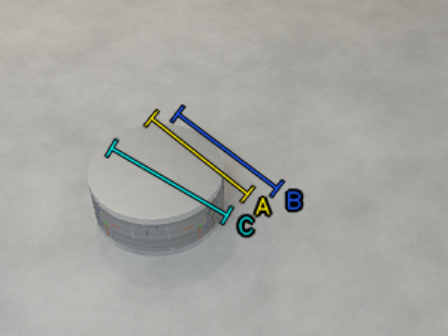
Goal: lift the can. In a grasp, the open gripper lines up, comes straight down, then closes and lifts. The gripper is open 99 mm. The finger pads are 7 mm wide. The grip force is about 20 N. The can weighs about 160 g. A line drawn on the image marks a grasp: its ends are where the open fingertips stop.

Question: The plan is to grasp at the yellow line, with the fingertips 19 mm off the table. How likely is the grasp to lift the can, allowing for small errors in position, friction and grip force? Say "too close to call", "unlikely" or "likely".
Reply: unlikely
